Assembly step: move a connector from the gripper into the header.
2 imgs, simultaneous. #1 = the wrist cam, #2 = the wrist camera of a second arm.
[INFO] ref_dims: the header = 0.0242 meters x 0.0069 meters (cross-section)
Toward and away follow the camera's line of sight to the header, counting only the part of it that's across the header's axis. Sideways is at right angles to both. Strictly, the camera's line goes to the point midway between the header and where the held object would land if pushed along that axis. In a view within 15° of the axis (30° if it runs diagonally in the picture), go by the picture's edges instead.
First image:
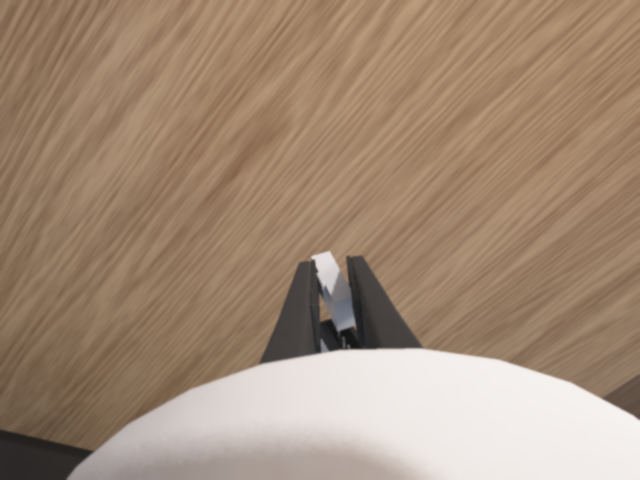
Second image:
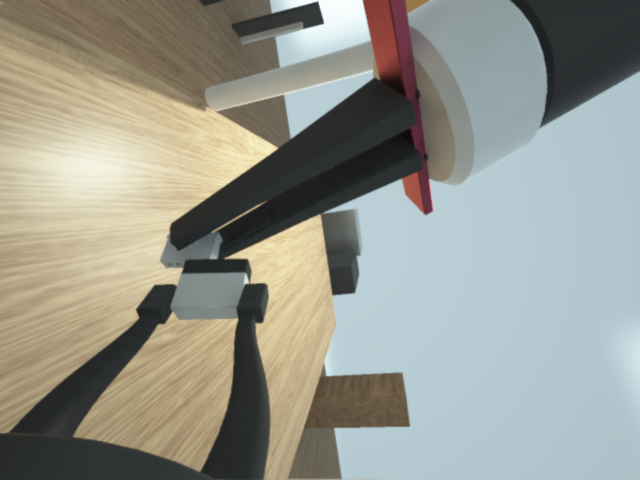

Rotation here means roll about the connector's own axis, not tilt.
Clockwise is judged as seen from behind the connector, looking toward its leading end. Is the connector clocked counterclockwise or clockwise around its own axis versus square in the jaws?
counterclockwise
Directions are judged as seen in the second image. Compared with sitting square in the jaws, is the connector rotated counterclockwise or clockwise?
clockwise
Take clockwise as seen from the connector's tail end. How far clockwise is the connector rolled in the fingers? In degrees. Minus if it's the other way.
-15
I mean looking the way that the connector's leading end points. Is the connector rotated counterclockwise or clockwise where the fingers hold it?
counterclockwise
